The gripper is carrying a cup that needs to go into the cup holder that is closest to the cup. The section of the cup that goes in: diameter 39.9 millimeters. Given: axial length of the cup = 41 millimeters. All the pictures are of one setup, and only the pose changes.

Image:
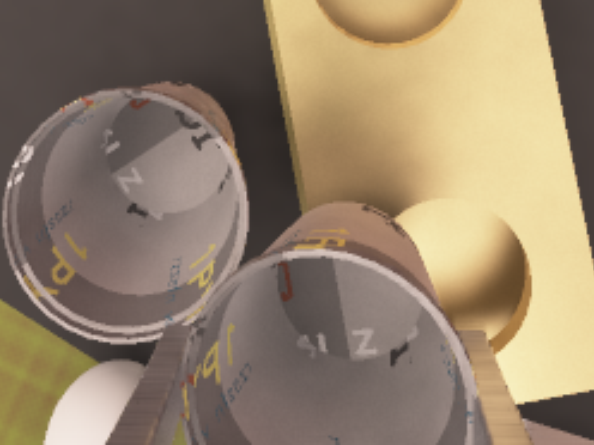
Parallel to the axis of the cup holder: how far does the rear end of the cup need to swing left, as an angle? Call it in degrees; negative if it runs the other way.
-7
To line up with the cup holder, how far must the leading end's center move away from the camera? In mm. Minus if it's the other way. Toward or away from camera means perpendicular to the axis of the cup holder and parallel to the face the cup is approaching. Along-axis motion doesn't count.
5.6

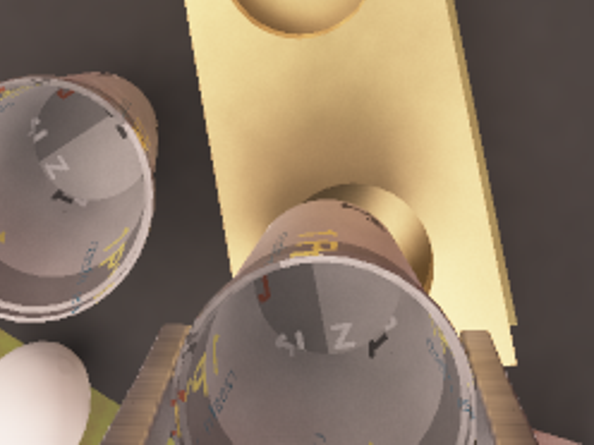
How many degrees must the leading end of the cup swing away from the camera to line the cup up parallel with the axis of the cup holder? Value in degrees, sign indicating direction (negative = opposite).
2
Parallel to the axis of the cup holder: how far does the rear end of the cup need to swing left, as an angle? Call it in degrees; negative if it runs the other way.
0
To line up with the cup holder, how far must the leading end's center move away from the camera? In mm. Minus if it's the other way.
1.2

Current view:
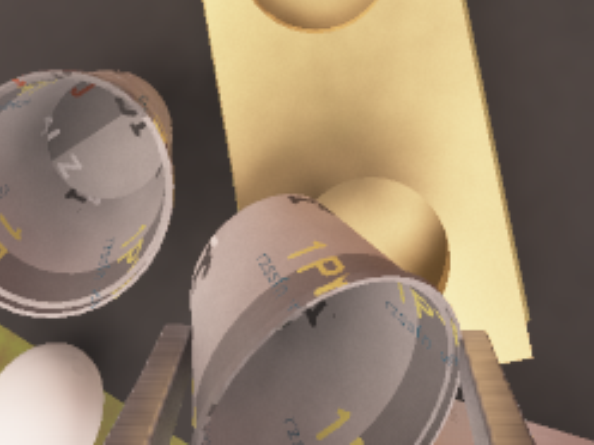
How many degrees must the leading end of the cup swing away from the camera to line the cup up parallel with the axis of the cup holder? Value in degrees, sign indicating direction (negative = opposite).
14
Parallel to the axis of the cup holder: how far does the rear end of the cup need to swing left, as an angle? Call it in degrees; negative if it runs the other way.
26
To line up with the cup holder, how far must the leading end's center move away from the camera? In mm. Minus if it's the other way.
3.3
